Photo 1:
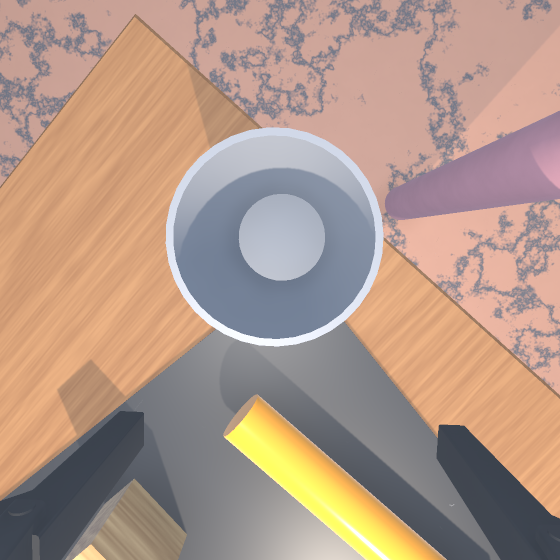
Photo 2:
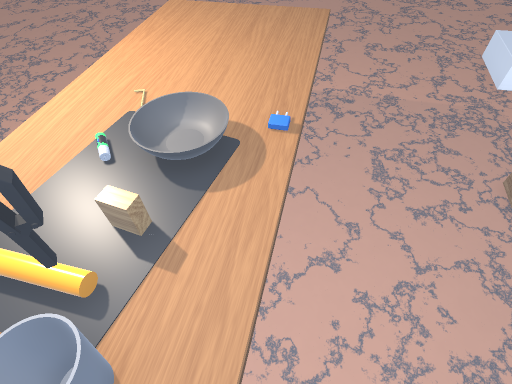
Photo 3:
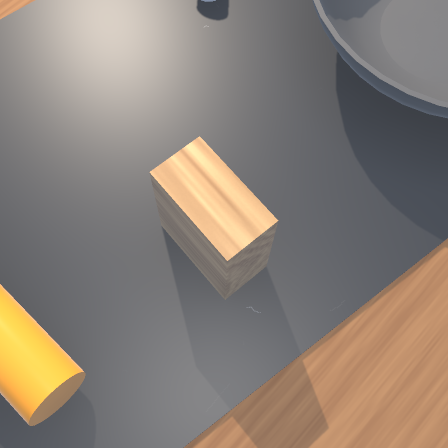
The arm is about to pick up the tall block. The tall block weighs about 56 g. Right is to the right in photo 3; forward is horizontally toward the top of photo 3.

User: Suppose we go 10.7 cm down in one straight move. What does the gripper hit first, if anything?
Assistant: Nothing
